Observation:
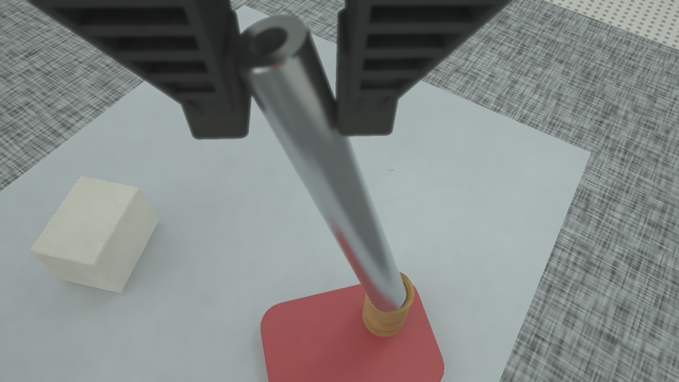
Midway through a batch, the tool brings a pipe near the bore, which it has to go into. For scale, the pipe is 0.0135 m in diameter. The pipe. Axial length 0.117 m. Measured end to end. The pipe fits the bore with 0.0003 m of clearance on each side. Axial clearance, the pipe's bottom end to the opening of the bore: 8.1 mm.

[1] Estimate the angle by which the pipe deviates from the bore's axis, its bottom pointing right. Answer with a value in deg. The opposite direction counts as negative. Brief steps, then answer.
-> Bottom at (387, 294)
50 mm back along its center line: (358, 232)
If it were straight, that would be at (408, 226)
The difference has a component of 45.5 px left
At about 3.61 px/mm, that's 45.5 / 3.61 = 12.6 mm
Its back end leans asin(12.6 / 50) = 15° that way, so its bottom points right
Answer: 15

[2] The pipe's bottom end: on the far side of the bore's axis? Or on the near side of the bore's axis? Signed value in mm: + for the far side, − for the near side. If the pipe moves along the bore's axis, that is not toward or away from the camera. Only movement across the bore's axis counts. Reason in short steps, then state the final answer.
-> Bottom at (387, 294), bore at (390, 291)
Gap along the axis ≈ 8.1 mm
Pushed straight in, it lands at (385, 302)
Its miss has a component of 12.3 px to the near side
Scale that way ≈ 2.43 px/mm
Offset = 12.3 / 2.43 = 5.1 mm
Answer: -5.1

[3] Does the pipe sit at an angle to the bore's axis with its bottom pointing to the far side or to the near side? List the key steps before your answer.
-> Bottom at (387, 294)
50 mm back along its center line: (358, 232)
If it were straight, that would be at (408, 226)
The difference has a component of 16.9 px to the near side
At about 3.1 px/mm, that's 16.9 / 3.1 = 5.5 mm
Its back end leans asin(5.5 / 50) = 6° that way, so its bottom points to the far side
Answer: far side
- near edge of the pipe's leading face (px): (383, 311)
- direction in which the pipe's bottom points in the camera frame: [0.25, 0.53, 0.81]
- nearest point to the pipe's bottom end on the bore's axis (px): (393, 282)
